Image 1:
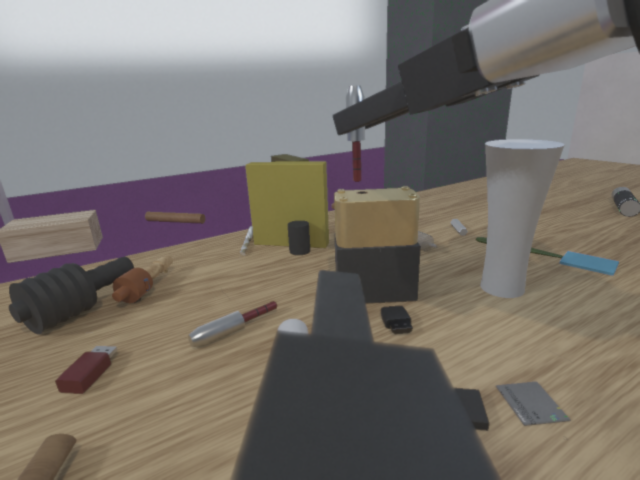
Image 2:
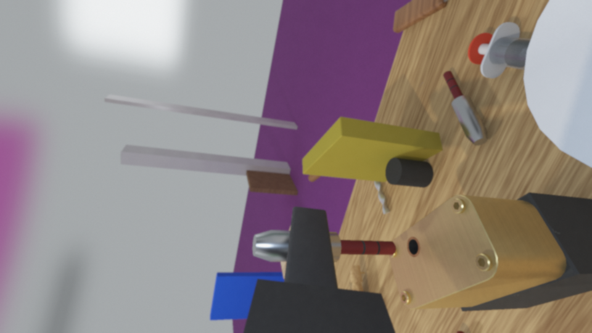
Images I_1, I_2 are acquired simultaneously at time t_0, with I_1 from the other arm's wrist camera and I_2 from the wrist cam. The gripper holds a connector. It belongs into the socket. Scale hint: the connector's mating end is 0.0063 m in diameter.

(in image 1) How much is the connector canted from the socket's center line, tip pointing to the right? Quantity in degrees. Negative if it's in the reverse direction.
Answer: +1

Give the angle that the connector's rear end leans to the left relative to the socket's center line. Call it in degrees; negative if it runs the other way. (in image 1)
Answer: +1

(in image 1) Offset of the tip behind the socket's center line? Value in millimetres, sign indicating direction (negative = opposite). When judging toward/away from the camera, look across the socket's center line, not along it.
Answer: +0.1
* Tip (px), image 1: [357, 181]
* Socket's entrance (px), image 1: [362, 192]
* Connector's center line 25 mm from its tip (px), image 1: [356, 147]
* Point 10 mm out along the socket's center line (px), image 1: [362, 179]
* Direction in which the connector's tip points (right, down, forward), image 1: [0.07, 0.93, 0.36]
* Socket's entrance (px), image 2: [413, 246]
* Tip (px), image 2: [393, 248]
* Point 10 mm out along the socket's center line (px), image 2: [395, 246]
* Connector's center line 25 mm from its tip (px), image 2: [345, 247]
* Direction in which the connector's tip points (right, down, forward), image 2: [0.95, 0.10, 0.28]
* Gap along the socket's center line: 8.8 mm
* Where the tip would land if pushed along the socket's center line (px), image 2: [408, 248]
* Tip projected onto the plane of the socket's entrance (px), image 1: [357, 192]
